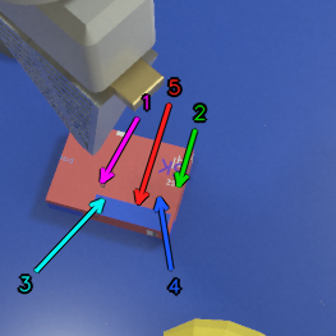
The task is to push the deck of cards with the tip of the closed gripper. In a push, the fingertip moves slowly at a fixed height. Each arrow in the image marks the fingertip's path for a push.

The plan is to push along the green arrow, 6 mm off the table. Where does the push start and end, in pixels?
From [194, 130] to [178, 185]

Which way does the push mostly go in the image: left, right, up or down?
down

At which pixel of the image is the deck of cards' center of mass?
[121, 179]

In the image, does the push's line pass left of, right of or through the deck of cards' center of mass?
Right of it

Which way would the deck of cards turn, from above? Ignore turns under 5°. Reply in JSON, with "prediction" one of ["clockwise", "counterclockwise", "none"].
{"prediction": "clockwise"}
